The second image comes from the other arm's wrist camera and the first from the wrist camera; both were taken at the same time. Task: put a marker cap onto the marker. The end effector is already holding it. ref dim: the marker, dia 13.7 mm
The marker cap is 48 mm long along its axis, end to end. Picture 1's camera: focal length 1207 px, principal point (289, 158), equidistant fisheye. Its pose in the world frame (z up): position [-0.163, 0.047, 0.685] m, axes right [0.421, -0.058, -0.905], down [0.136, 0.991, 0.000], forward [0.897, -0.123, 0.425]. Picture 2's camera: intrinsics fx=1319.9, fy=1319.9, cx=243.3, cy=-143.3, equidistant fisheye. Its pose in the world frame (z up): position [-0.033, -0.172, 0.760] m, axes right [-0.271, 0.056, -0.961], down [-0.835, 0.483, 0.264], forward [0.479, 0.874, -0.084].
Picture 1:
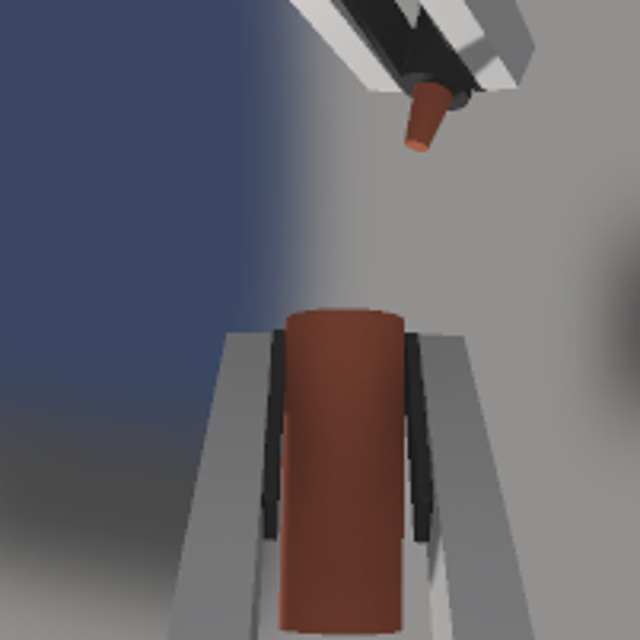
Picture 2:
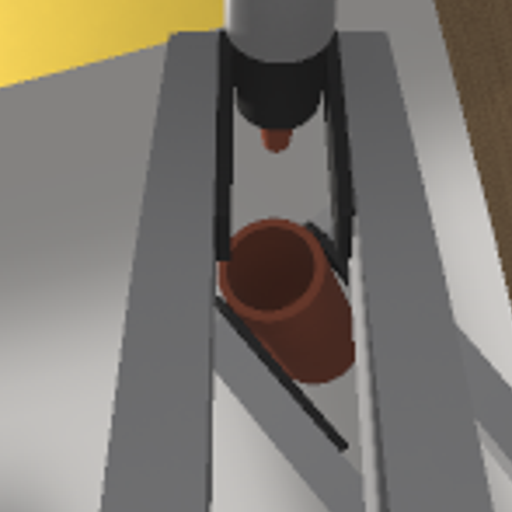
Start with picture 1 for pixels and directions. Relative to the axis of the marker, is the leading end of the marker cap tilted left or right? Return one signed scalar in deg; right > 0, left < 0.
-18

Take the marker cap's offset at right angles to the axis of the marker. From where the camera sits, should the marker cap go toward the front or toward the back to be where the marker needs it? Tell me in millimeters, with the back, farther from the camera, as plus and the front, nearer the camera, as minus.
+1.7 mm

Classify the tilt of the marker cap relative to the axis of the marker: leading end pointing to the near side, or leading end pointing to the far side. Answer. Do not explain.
near side

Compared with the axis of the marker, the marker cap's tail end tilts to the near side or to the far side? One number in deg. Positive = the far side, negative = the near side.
+3
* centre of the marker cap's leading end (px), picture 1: (345, 319)
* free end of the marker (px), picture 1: (416, 146)
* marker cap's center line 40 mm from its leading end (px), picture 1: (341, 575)
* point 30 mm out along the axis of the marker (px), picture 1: (360, 312)
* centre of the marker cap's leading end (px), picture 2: (270, 268)
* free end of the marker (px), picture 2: (276, 141)
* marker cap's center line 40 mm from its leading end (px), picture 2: (309, 329)
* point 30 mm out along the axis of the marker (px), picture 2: (272, 249)
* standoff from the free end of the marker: 0.0323 m
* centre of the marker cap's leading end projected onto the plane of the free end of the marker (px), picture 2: (273, 154)
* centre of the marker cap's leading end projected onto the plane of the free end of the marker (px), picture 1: (406, 138)
